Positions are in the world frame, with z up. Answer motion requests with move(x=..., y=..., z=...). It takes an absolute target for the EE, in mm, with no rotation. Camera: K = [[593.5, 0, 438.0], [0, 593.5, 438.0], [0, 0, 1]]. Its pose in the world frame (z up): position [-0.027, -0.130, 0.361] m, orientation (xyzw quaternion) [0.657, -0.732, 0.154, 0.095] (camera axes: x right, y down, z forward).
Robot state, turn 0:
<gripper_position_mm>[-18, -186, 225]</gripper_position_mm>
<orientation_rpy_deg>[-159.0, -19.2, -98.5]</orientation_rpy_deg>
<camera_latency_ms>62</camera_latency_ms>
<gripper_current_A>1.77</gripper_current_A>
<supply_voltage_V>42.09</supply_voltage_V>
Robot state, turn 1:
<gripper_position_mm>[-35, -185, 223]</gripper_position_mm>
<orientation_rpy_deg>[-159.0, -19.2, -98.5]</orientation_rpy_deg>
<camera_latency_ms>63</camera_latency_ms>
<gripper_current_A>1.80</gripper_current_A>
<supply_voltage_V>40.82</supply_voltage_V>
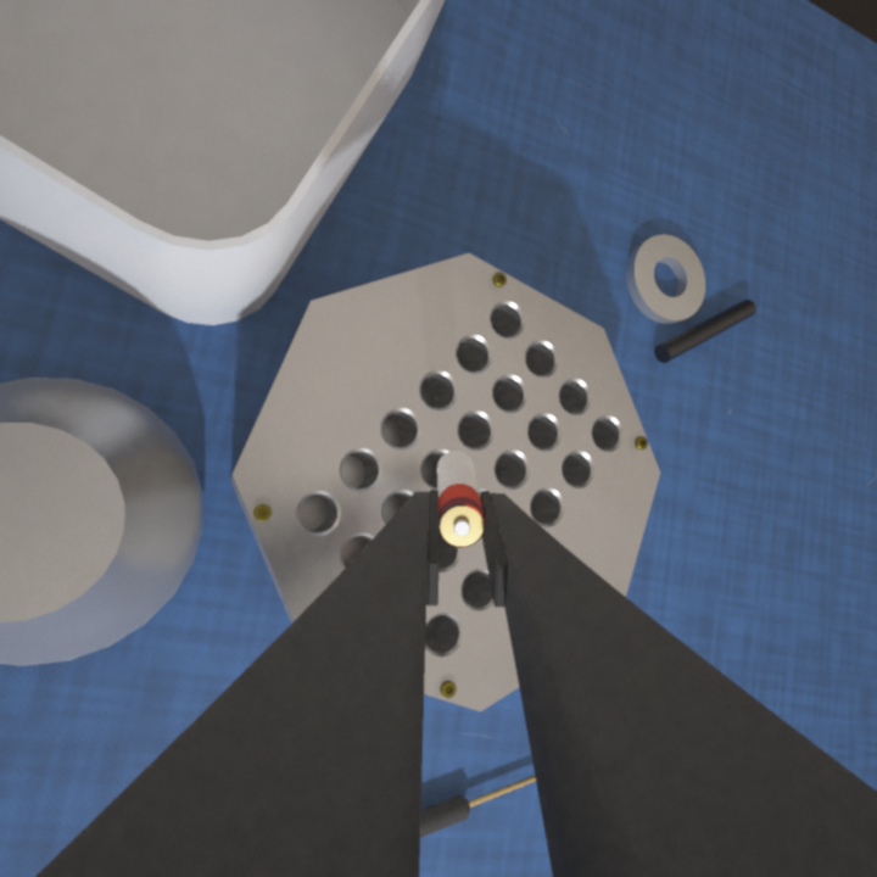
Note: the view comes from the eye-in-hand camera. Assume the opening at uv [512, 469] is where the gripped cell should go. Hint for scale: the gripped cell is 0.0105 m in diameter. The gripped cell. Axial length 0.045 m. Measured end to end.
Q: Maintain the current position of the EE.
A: move(x=-35, y=-185, z=223)
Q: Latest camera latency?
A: 63 ms
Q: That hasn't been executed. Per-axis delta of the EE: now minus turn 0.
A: [-17, 1, -2]
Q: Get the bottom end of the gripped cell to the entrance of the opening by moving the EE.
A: move(x=-38, y=-215, z=201)
